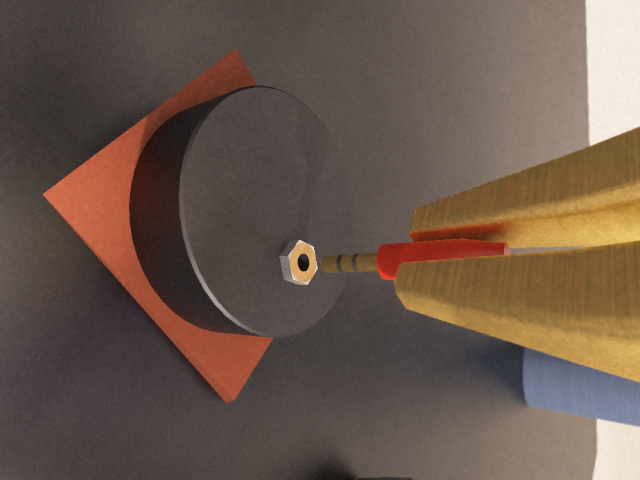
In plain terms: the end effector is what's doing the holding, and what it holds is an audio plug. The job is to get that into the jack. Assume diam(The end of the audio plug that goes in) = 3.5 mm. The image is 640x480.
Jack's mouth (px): (303, 262)
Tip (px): (323, 264)
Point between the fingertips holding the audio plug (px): (409, 256)
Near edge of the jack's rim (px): (297, 262)
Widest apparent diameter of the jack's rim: 18 px
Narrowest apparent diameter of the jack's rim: 12 px
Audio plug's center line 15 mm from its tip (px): (390, 261)
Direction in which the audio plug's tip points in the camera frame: [-0.82, 0.06, 0.57]
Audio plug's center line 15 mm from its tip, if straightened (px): (387, 261)
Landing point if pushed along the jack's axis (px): (304, 264)
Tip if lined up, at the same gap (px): (322, 261)

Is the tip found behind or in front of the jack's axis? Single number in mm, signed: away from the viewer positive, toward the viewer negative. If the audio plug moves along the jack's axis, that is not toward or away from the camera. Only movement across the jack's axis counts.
0.4

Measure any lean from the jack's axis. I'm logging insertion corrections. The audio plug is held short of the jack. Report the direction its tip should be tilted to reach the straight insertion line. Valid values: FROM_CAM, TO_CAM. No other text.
FROM_CAM

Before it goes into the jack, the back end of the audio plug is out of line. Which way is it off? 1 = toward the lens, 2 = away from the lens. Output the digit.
2
